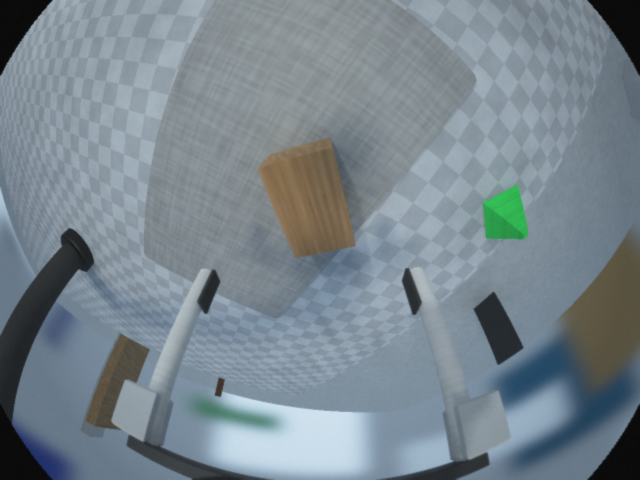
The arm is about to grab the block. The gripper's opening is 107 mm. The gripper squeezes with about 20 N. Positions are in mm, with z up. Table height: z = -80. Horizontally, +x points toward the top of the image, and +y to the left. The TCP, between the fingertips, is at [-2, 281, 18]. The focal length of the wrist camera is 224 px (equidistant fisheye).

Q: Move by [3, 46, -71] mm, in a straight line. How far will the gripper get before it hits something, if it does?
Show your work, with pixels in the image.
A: Path of the gripper's tip: [307, 276] to [256, 209]
Height above the table: 98 mm to 27 mm
After 71 mm, a finger hits the block at [348, 214].
Answer: About 71 mm
